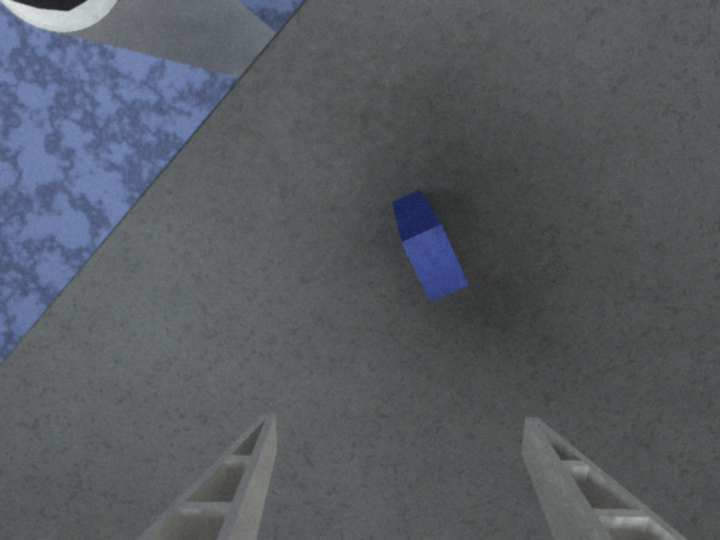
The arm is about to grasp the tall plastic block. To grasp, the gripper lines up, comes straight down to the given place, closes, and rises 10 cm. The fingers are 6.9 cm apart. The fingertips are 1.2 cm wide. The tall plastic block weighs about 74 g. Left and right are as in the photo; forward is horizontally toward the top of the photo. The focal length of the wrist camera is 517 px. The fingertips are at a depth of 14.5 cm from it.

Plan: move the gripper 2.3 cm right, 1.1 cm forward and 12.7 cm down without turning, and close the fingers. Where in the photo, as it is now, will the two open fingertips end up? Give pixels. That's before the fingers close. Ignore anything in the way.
(364, 265) and (500, 266)

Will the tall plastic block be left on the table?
No.

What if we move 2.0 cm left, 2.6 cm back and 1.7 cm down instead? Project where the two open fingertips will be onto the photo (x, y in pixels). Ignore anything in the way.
(228, 469) and (439, 473)

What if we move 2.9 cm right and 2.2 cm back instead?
(377, 498) and (615, 502)

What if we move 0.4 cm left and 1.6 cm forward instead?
(257, 379) and (513, 383)

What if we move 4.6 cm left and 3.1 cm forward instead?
(95, 328) and (356, 331)
